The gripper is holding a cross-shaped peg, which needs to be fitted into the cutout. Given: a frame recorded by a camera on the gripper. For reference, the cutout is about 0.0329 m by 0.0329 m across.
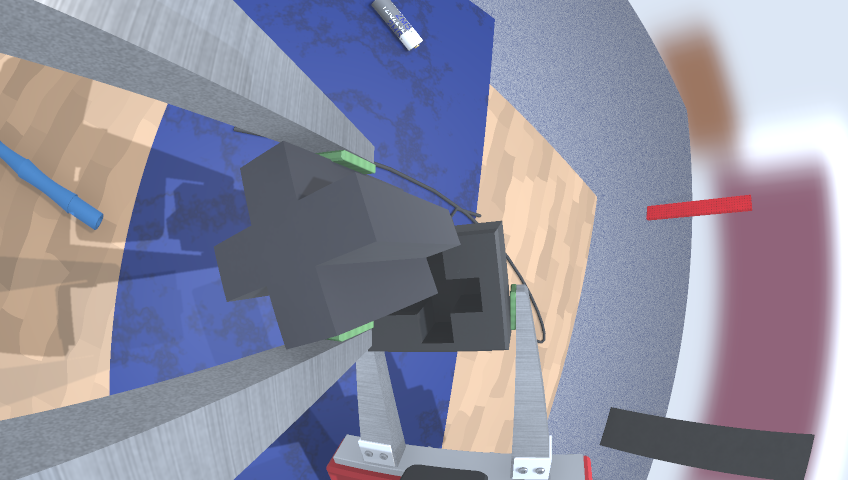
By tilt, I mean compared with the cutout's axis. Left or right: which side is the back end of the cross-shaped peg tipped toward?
Left

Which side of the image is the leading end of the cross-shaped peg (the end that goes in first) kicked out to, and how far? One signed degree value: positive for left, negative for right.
-2°

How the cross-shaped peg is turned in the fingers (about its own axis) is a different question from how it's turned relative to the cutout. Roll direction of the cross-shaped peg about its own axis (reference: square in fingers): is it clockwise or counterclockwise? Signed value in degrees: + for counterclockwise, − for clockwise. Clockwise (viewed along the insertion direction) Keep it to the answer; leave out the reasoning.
+20

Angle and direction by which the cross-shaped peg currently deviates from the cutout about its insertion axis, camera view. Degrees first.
15° counterclockwise

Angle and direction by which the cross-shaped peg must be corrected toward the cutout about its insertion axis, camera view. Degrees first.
15° clockwise

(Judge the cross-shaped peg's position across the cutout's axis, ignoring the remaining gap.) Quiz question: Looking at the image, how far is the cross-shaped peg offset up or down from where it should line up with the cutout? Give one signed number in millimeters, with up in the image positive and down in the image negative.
+19 mm

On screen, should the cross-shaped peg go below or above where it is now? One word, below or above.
below

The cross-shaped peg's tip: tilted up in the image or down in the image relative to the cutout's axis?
Down

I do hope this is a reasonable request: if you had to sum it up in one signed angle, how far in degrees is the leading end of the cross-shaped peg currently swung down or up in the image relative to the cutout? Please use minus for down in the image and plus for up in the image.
-11°

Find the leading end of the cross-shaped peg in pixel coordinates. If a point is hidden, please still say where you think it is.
(404, 246)

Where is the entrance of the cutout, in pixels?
(431, 297)

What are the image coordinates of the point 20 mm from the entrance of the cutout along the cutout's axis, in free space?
(412, 320)

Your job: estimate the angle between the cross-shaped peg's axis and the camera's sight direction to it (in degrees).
21

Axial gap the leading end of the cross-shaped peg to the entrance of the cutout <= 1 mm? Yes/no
No

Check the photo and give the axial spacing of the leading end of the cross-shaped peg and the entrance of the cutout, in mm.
11

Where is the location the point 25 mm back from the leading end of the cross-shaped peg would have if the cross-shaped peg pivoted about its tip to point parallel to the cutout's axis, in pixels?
(368, 266)

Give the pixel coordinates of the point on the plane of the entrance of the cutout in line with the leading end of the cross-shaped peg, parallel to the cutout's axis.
(415, 240)
